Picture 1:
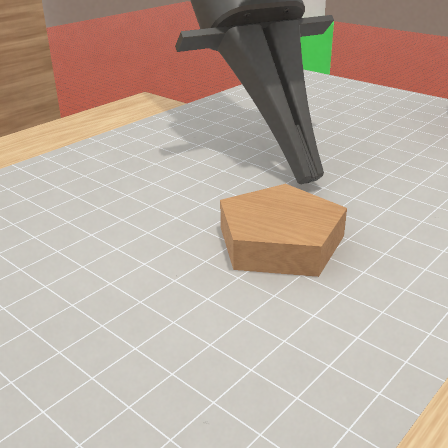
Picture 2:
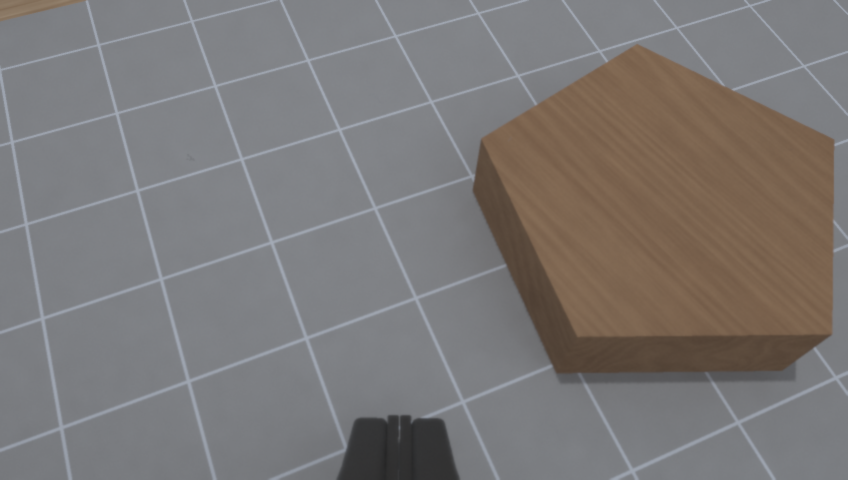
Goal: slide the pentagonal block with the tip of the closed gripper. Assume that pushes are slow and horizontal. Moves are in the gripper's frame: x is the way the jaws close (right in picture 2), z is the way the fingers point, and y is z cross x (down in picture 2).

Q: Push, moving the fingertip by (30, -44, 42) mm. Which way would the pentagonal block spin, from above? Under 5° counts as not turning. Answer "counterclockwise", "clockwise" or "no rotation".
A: clockwise

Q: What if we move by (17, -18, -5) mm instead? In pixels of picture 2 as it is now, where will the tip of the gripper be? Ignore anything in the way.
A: (493, 371)
